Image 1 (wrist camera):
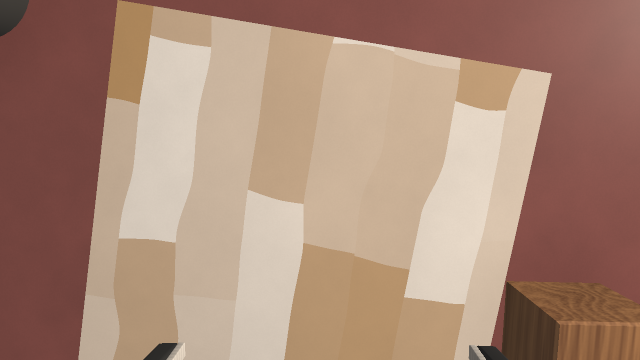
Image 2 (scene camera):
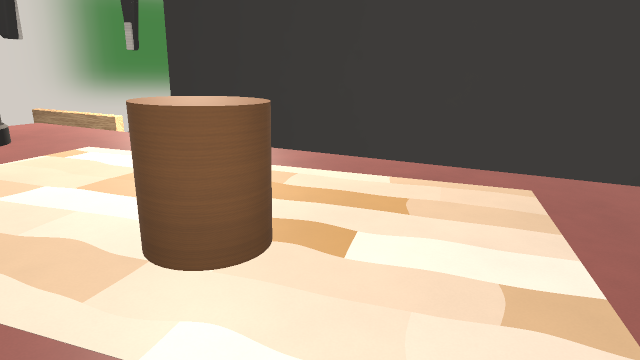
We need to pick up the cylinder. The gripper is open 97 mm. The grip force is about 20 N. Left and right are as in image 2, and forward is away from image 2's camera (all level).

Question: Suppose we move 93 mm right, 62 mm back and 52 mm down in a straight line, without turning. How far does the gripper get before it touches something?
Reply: About 103 mm
